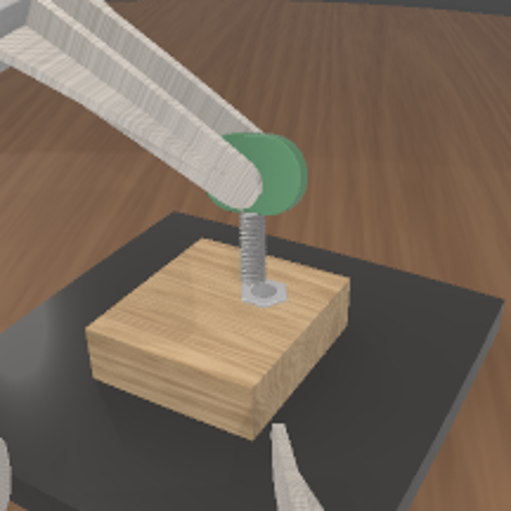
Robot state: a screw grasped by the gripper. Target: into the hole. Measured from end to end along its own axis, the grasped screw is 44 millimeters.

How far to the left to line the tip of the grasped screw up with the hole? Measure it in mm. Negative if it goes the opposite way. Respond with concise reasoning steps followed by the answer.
Leading end at [253, 281], hole at [263, 290]
Gap along the axis ≈ 7.9 mm
Pushed straight in, it lands at [253, 303]
Its miss has a component of 10.3 px to the left
Scale that way ≈ 3.25 px/mm
Offset = 10.3 / 3.25 = 3.2 mm
Answer: -3.2

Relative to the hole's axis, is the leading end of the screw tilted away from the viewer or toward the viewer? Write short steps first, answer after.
If it were straight, the screw would be seen about 59° from end-on
It's seen about 72° from end-on
Its tail end leans 72 - 59 = 13° away from the viewer, so its leading end points toward the viewer
Answer: Toward

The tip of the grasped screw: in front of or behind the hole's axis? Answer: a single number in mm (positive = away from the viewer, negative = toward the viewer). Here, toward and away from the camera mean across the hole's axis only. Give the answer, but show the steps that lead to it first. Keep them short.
Leading end at [253, 281], hole at [263, 290]
Gap along the axis ≈ 7.9 mm
Pushed straight in, it lands at [253, 303]
Its miss has a component of 12.6 px toward the viewer
Scale that way ≈ 1.74 px/mm
Offset = 12.6 / 1.74 = 7.2 mm
Answer: -7.2
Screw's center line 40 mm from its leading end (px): [252, 147]
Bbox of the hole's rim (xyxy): [250, 283, 277, 297]
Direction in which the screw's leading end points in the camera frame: [0.00, 0.92, 0.39]
